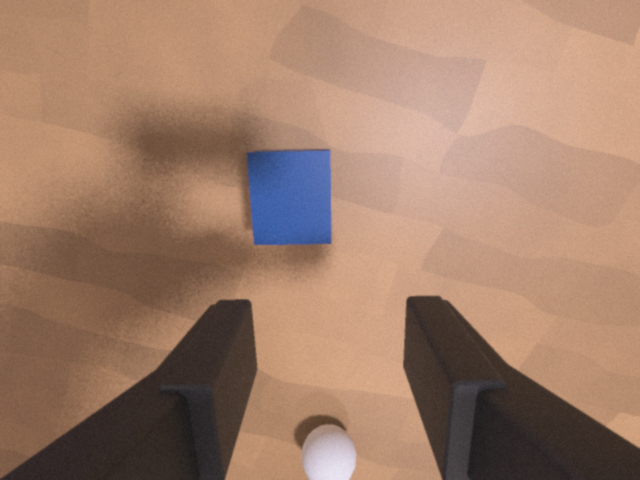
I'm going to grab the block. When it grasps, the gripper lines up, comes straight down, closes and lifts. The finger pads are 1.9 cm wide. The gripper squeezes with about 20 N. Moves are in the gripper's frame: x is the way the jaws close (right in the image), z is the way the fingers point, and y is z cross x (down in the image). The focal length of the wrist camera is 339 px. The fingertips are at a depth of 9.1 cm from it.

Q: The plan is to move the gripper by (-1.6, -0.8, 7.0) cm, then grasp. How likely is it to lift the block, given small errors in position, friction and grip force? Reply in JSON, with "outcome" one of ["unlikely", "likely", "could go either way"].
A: {"outcome": "likely"}
